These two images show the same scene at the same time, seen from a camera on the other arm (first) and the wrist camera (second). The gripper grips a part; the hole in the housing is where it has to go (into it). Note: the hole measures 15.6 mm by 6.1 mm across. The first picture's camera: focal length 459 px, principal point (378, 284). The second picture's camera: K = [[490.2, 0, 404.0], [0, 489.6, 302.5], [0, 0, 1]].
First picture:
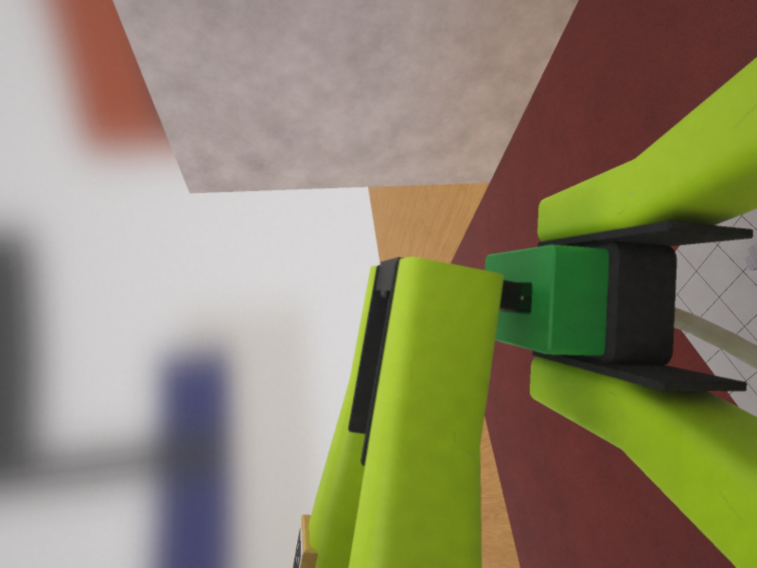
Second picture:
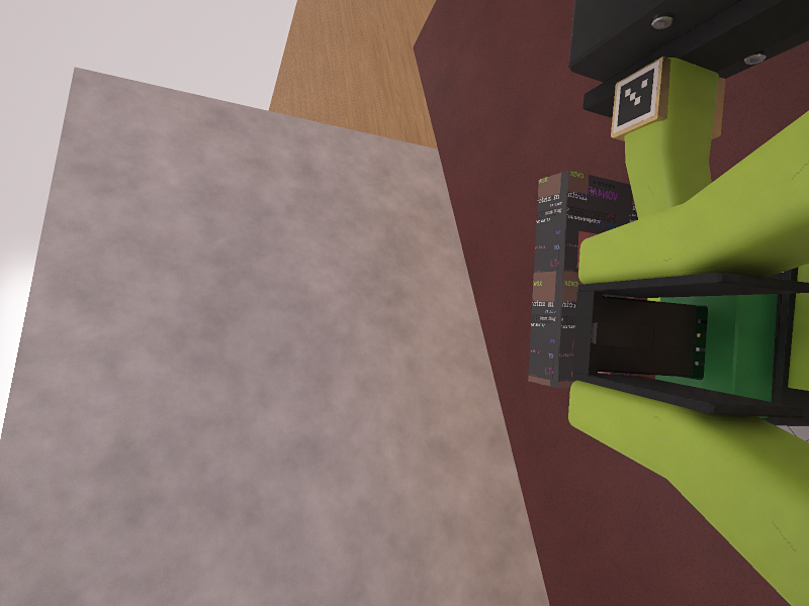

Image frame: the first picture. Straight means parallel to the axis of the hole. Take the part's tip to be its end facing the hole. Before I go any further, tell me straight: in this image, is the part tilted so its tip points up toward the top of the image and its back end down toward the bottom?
No
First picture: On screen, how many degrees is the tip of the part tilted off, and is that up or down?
7°, down
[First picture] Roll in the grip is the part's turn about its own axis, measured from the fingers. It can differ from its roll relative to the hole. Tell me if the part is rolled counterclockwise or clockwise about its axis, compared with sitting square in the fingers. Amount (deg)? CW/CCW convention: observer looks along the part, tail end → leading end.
0°
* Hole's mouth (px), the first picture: (511, 297)
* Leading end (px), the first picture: (502, 296)
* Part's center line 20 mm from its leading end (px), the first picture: (407, 278)
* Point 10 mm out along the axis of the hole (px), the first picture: (464, 294)
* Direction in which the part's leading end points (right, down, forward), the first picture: [0.97, 0.18, 0.18]
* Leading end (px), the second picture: (685, 340)
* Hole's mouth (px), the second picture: (692, 341)
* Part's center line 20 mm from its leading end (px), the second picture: (601, 333)
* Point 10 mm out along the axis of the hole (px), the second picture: (656, 338)
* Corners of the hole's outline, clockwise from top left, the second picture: (682, 305), (708, 305), (703, 380), (678, 376)
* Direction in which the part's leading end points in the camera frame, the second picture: [0.97, 0.09, 0.21]
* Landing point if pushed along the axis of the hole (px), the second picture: (692, 341)
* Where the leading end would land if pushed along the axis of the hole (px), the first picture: (512, 297)
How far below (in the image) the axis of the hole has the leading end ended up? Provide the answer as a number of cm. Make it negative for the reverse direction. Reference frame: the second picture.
-0.02
